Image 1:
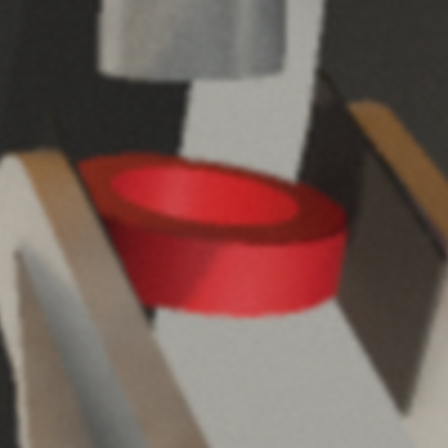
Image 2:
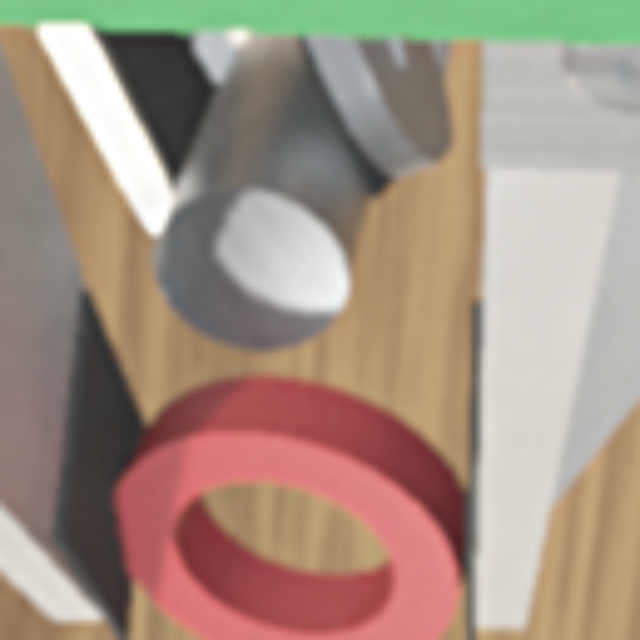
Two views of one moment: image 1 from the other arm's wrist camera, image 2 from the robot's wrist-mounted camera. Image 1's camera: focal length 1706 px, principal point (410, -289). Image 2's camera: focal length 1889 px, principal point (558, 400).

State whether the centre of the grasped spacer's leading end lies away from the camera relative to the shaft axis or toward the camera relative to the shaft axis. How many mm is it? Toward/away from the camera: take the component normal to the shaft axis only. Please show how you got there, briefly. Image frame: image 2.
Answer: Image 2: leading end at (306, 499), shaft at (249, 272)
Image 1: leading end at (205, 195), shaft at (193, 68)
Let g be the gap along the axis, d the offset away from image 2's camera, and s the offset to the right in image 2
s ≈ 8.5 mm
In image 2 it looks 14.0 mm out along the axis: 0.59 g + 0.8 d - 0.04 s = 14.0
In image 1 it looks 10.5 mm out along the axis: 0.99 g - 0.1 d - 0.08 s = 10.5
Solving: g = 12.2 mm, d = 8.9 mm
Answer: 8.9 mm away
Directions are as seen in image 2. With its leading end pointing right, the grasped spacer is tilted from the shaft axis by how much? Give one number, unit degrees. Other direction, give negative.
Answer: +4
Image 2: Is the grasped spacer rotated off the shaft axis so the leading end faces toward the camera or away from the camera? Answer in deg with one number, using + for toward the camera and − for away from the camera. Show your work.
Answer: If it were straight, the grasped spacer would be seen about 42° from end-on
It's seen about 50° from end-on
Its back end leans 50 - 42 = 8° away from the camera, so its leading end points toward the camera
Answer: +8
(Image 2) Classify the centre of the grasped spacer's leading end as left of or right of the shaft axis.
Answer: Right
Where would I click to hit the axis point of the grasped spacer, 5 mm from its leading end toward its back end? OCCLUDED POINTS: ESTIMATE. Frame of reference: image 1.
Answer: (195, 253)
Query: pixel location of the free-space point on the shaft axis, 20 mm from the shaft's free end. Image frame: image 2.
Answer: (190, 446)
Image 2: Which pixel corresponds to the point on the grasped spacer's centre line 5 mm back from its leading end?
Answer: (287, 551)
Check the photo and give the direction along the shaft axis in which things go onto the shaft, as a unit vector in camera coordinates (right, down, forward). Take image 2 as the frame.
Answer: [0.06, -0.61, 0.79]
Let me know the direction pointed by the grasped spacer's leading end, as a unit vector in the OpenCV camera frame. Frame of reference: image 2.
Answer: [0.17, -0.68, 0.71]
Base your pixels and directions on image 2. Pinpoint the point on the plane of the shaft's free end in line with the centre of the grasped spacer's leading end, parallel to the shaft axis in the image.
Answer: (333, 395)
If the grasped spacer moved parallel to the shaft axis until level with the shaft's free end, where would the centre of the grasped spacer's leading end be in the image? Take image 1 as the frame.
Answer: (209, 49)
